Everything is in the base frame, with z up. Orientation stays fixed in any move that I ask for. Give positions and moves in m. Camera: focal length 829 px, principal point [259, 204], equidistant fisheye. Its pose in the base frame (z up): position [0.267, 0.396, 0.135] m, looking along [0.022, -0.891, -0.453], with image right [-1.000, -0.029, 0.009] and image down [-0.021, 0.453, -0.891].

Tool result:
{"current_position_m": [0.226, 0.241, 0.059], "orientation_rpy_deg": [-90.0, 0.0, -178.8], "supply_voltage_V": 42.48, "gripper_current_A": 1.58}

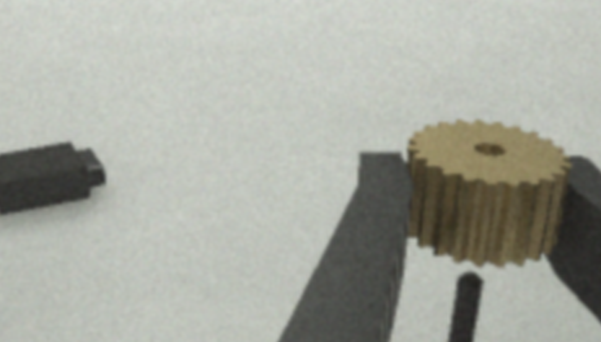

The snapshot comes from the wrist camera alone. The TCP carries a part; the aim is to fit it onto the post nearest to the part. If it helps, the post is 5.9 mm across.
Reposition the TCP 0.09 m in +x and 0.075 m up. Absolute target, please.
[0.316, 0.241, 0.134]
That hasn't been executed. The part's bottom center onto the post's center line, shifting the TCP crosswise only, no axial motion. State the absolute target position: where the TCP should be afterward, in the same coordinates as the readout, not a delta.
[0.226, 0.241, 0.059]
